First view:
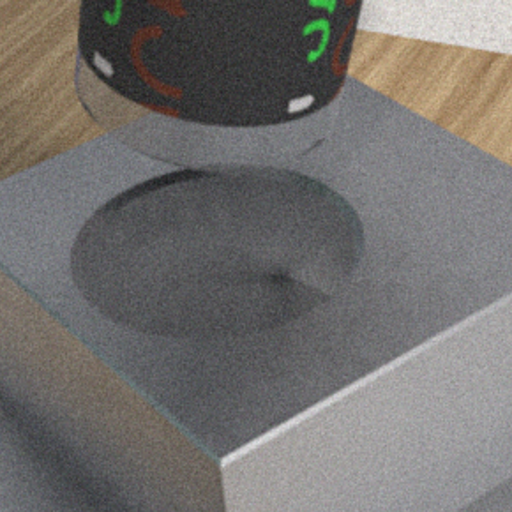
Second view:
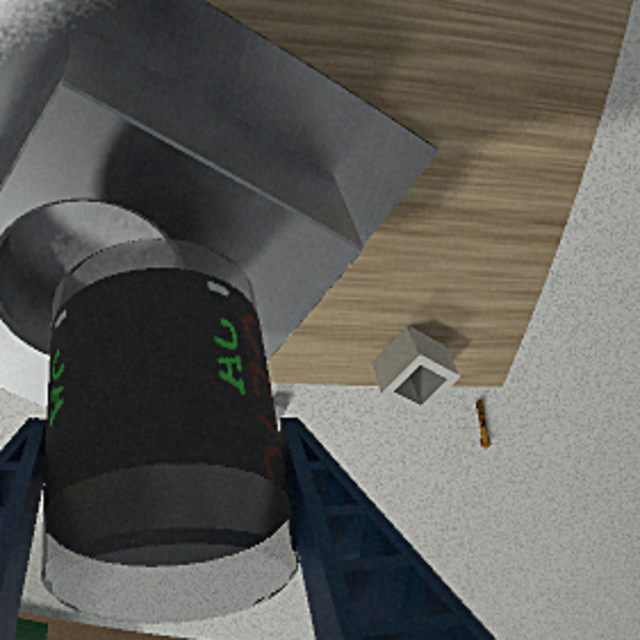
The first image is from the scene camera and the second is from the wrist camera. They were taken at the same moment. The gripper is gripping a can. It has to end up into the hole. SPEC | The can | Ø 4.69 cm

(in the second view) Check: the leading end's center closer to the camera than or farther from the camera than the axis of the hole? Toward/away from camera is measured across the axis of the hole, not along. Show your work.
The second view: leading end at (153, 304), hole at (86, 287)
The first view: leading end at (205, 100), hole at (216, 245)
Let g be the gap along the axis, d the offset away from the second view's camera, and s the offset to the right in the second view
s ≈ 16.8 mm
In the second view it looks 1.9 mm out along the axis: 0.58 g + 0.81 d - 0.06 s = 1.9
In the first view it looks 25.7 mm out along the axis: 0.81 g - 0.31 d + 0.49 s = 25.7
Solving: g = 18.0 mm, d = -9.3 mm
Answer: closer
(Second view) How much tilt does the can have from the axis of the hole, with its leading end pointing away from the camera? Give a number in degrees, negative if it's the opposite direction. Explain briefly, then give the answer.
If it were straight, the can would be seen about 36° from end-on
It's seen about 49° from end-on
Its tail end leans 49 - 36 = 13° farther from the camera, so its leading end points closer to the camera
Answer: -13
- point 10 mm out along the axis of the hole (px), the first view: (210, 198)
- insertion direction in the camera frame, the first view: [0.08, 0.74, 0.67]
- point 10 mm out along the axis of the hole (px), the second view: (83, 310)
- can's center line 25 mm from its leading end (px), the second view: (159, 392)
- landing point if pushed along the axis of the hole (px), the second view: (154, 262)
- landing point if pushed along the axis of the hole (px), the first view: (215, 185)
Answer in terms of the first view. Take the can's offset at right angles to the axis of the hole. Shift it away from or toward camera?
Toward
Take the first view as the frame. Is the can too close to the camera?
No.
